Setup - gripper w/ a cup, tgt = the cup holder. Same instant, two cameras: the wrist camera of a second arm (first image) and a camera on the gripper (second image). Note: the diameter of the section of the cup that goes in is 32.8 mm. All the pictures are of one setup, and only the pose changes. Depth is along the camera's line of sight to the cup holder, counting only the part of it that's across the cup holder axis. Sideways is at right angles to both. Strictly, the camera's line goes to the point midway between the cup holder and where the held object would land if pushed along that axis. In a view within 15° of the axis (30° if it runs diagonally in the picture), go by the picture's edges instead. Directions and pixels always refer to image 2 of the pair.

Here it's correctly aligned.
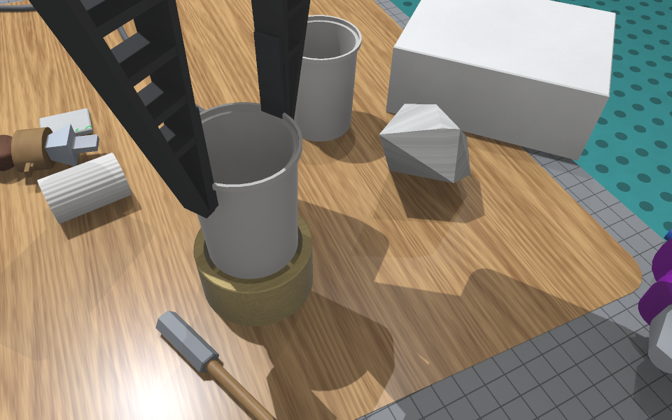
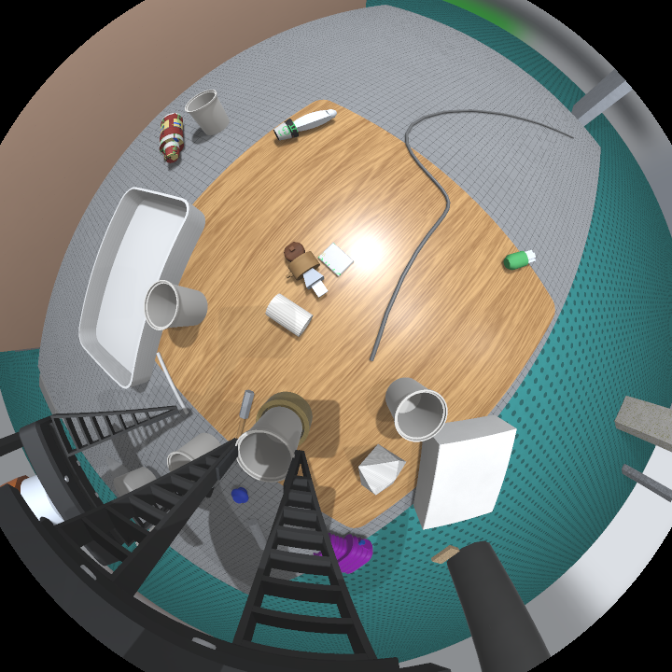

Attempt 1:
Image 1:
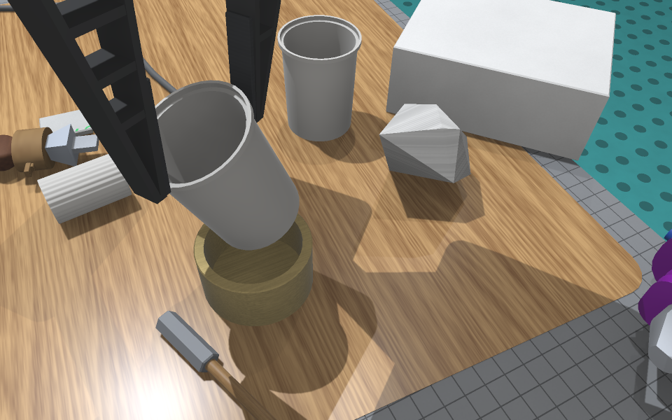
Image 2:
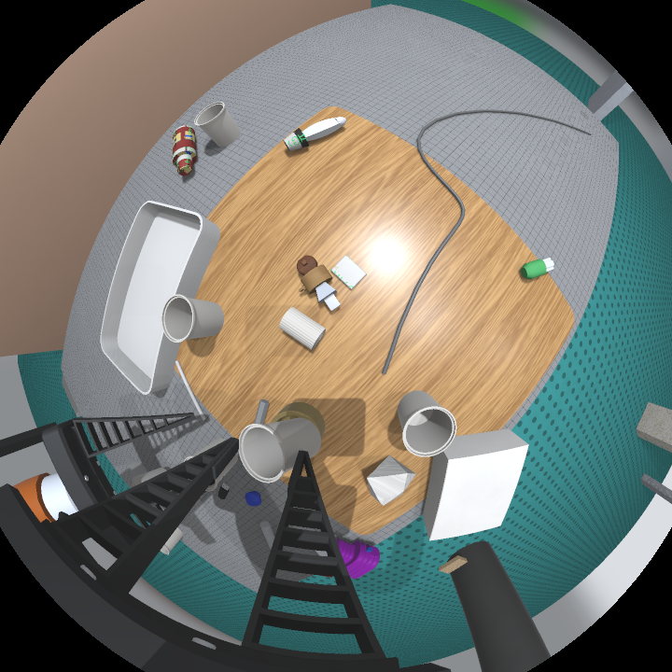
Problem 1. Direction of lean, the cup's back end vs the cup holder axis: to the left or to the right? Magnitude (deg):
Left, 21.3°
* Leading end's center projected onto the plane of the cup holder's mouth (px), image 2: (304,433)
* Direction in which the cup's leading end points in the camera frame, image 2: [0.41, 0.15, 0.90]
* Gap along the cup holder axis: 8.2 mm

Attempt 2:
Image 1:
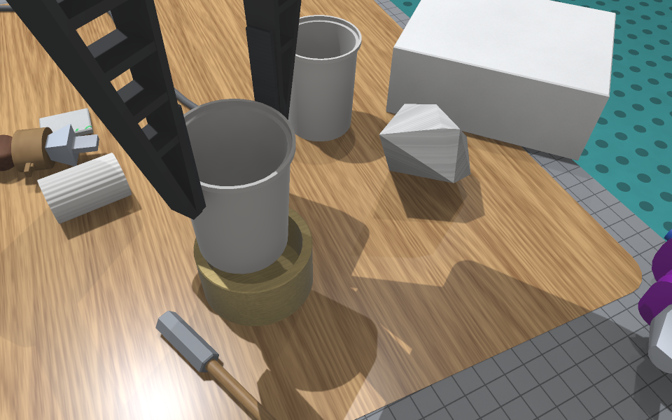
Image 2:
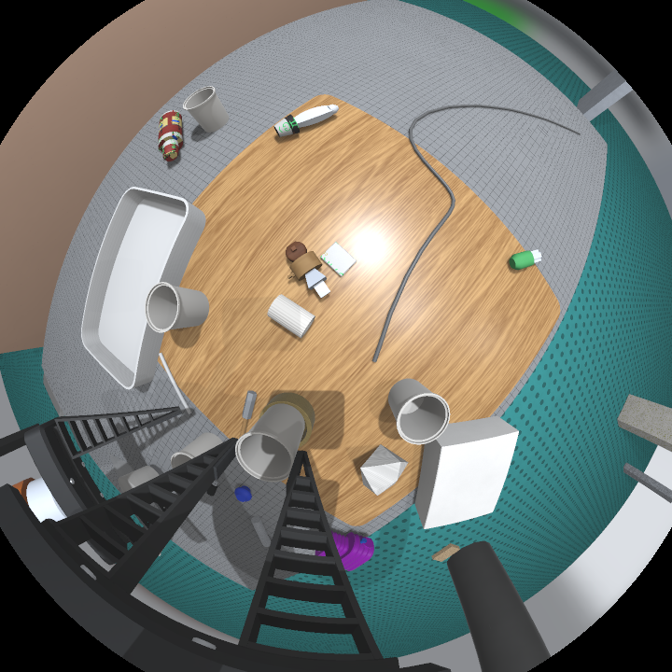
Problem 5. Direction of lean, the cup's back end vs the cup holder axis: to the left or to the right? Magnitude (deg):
Left, 0.1°
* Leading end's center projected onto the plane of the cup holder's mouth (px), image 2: (284,421)
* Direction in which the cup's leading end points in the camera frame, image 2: [0.07, -0.14, 0.99]
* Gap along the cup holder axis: 1.2 mm

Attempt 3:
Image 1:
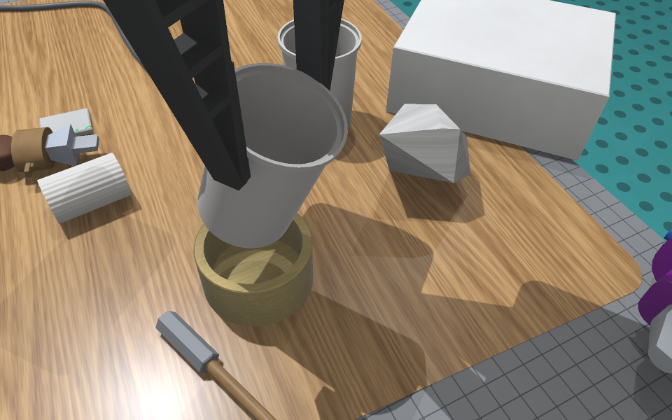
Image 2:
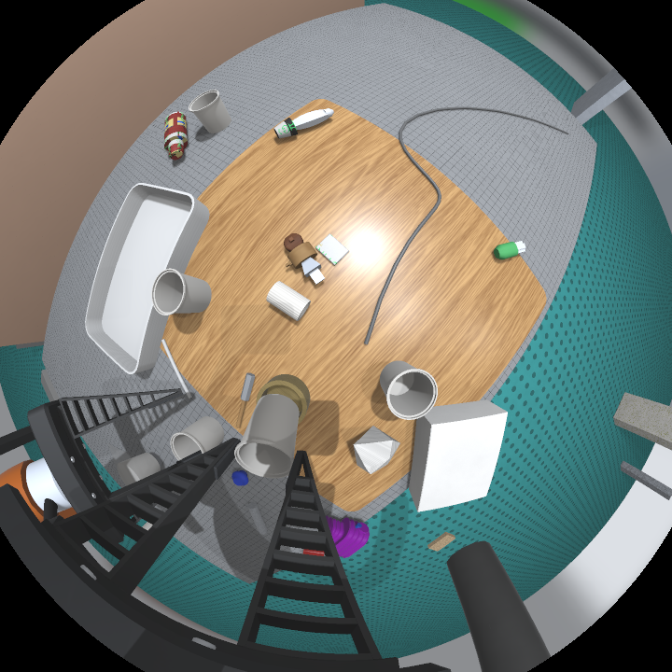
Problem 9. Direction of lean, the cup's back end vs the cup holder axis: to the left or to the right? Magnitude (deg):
Right, 1.5°
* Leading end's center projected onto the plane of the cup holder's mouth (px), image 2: (282,403)
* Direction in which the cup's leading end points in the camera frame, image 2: [-0.01, -0.41, 0.91]
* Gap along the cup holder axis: 16.9 mm
